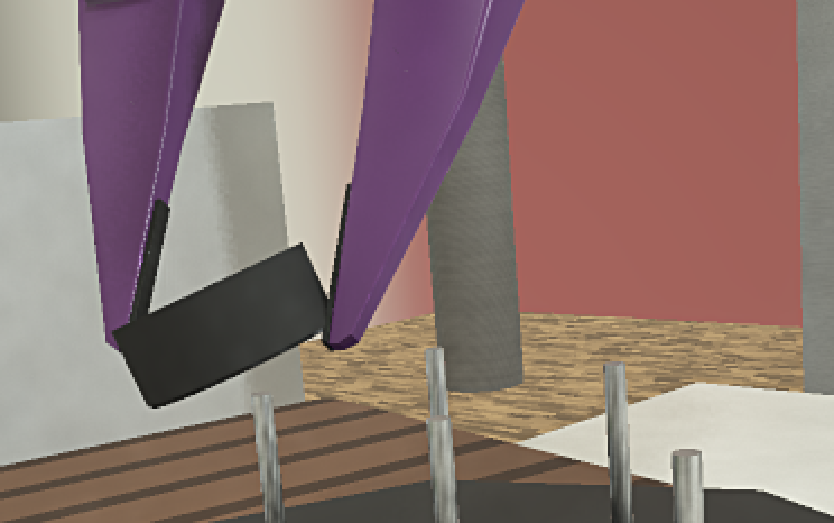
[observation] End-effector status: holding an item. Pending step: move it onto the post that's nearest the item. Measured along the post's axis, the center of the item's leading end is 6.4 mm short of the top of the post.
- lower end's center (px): (243, 364)
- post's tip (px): (261, 393)
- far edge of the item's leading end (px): (246, 356)
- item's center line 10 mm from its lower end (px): (220, 316)
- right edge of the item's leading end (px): (337, 320)
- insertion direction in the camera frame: [0.10, 0.97, 0.22]
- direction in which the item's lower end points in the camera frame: [0.42, 0.90, 0.14]
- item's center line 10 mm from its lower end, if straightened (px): (237, 312)
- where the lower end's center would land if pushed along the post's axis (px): (247, 398)

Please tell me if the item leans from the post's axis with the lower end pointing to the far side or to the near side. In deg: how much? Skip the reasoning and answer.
6° to the near side

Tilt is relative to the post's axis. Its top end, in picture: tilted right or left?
left

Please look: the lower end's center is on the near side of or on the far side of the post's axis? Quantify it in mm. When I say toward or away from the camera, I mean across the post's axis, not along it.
Hard to tell from this view: probably between 6.0 mm to the near side and 4.0 mm to the far side. A closer look or another angle would help.
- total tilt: 20°
